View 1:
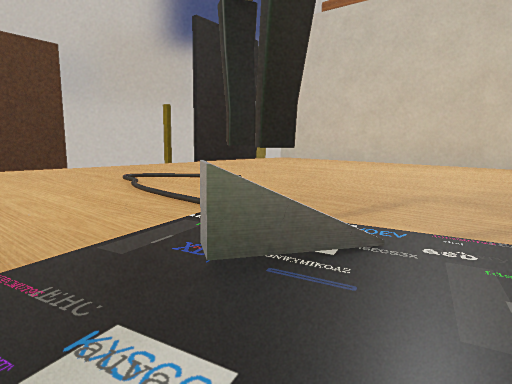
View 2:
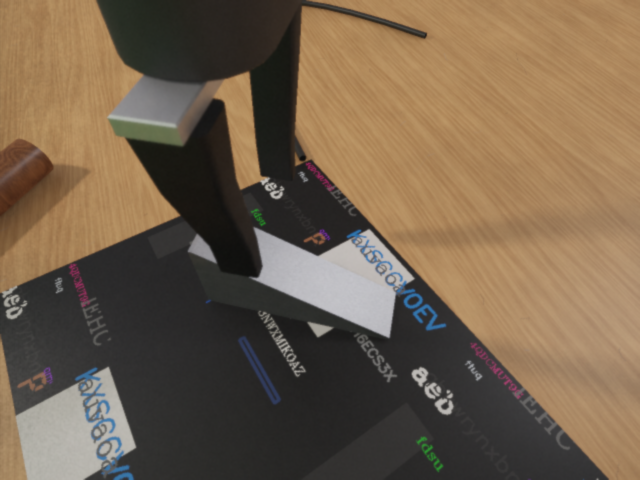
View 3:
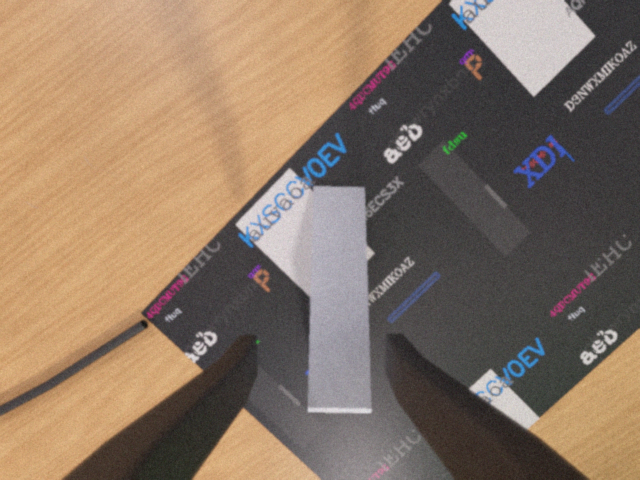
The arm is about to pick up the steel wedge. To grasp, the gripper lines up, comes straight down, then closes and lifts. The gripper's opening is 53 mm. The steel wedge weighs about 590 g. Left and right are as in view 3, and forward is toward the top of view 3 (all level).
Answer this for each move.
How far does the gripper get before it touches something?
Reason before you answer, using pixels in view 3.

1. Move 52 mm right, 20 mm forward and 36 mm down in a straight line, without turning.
Path of the gripper's tip: (321, 354) to (420, 287)
Height above the table: 56 mm to 20 mm
After 40 mm, a finger hits the steel wedge at (317, 329).
Answer: About 40 mm
